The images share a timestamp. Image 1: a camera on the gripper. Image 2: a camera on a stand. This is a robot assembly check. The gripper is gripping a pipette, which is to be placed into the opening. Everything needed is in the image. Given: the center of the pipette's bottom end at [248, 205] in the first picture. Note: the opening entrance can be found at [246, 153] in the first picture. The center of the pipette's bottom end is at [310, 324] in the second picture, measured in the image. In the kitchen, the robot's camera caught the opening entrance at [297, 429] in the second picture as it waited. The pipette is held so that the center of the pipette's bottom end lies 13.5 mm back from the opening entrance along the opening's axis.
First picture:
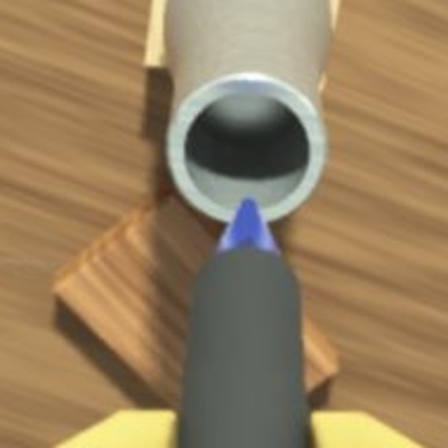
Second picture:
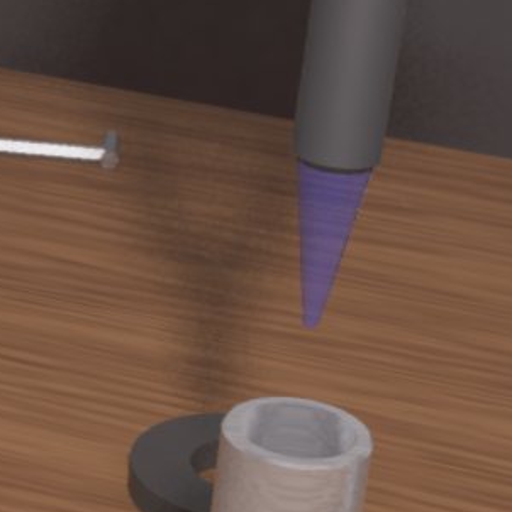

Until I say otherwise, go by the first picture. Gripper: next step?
It's lined up and straight, so push it straight in.
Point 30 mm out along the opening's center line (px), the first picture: [246, 267]
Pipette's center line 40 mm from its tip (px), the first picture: [243, 401]
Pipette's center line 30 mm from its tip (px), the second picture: [347, 77]
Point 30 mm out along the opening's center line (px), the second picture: [331, 195]
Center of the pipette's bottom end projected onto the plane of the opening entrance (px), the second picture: [295, 427]
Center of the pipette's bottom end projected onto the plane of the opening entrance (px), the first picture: [248, 158]
